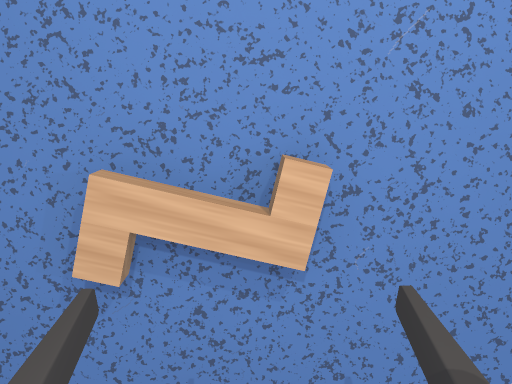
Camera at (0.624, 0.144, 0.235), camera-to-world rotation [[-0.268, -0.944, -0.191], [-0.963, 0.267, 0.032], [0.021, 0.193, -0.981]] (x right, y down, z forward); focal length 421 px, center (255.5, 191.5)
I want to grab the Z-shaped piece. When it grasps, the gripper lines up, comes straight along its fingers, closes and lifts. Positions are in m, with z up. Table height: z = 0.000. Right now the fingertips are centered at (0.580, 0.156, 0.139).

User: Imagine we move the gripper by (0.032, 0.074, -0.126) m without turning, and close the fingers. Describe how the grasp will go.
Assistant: It slips out as the fingers close.

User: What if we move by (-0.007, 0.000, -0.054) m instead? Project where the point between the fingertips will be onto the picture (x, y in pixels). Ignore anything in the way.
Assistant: (252, 251)

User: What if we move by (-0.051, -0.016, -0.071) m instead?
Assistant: (315, 321)

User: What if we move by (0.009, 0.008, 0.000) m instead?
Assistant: (207, 271)

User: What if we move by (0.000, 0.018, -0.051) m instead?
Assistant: (200, 248)

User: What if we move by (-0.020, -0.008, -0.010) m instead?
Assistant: (296, 340)

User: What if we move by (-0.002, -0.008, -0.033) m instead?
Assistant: (274, 253)

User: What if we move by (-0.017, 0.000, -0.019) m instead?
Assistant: (263, 321)
